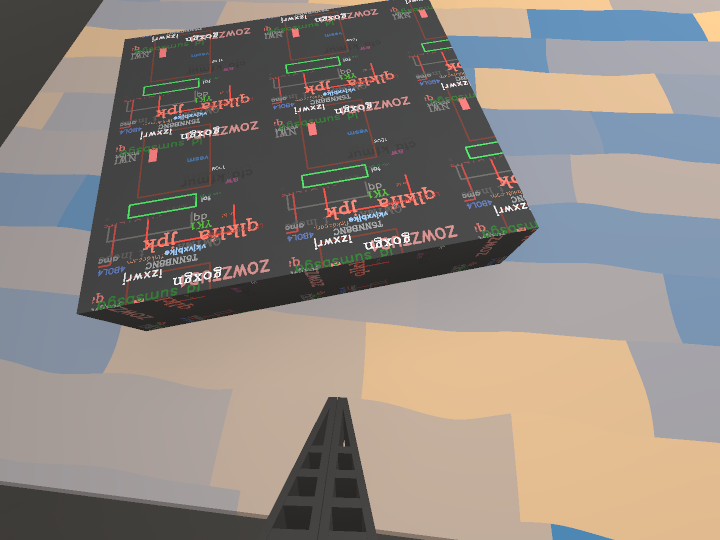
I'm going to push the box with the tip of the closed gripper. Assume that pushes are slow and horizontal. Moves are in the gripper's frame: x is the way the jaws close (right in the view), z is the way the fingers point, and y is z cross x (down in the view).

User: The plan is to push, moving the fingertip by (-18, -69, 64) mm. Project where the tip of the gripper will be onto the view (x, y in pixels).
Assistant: (307, 180)

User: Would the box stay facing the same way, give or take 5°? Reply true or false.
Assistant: true

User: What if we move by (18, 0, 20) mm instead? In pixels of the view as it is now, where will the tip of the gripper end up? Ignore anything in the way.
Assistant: (388, 372)

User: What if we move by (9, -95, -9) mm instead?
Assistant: (368, 62)

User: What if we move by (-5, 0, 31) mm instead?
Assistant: (335, 354)
